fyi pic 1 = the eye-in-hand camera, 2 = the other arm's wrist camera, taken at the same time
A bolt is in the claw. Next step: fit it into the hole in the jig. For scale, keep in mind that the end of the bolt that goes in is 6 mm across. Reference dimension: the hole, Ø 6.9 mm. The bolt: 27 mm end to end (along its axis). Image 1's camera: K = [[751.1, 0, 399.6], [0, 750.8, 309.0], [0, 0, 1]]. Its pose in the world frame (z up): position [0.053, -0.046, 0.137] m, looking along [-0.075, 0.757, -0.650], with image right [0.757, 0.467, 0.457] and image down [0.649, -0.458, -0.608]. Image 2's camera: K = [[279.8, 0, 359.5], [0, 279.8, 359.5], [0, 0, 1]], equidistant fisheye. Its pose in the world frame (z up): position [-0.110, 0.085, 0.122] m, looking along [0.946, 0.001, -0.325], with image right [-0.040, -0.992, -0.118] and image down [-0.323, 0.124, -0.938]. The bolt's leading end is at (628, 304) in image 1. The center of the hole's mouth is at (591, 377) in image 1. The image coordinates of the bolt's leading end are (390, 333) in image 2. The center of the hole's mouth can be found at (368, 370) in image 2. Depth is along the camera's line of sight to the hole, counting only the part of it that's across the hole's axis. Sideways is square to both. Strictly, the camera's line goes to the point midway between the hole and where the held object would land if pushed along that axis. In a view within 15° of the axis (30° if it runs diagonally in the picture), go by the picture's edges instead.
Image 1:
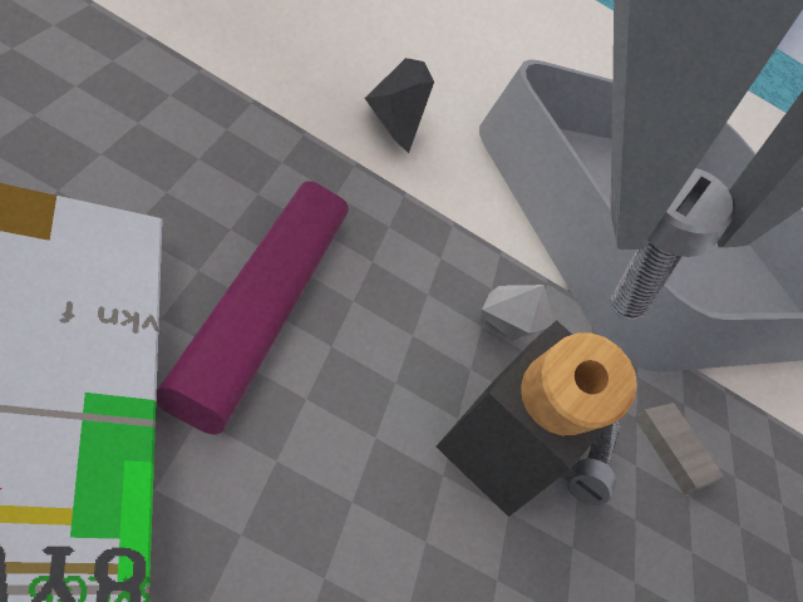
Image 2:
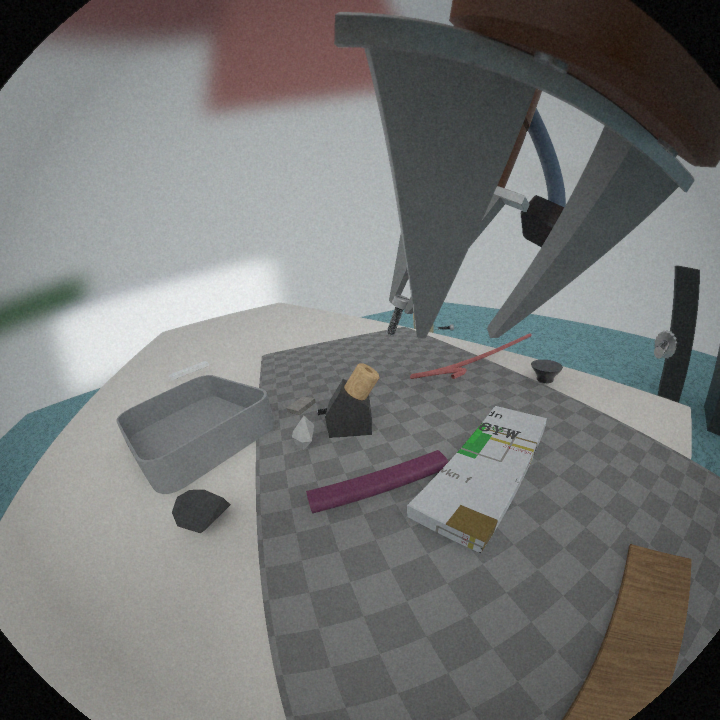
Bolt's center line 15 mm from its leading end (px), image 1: (661, 248)
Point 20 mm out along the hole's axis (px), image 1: (626, 359)
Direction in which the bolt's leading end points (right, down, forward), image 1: [-0.07, 0.53, 0.85]
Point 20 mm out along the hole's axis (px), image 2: (383, 347)
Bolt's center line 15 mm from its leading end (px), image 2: (397, 313)
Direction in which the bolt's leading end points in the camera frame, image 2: [-0.27, 0.82, 0.51]
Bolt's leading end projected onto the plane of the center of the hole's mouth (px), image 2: (366, 372)
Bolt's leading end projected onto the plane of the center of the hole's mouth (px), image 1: (571, 344)
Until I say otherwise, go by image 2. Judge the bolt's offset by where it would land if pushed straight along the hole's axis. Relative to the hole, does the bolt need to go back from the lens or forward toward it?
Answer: Back from the lens, 7 mm.
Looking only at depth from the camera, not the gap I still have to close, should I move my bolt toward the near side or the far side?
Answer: Toward the far side.
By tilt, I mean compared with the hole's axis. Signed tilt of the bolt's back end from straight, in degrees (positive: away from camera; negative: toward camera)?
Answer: -14°
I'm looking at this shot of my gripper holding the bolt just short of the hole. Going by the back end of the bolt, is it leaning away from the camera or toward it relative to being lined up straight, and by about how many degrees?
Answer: Toward the camera, 14°
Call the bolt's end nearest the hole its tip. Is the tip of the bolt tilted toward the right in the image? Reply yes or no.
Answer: yes
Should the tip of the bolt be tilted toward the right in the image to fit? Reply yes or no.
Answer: no
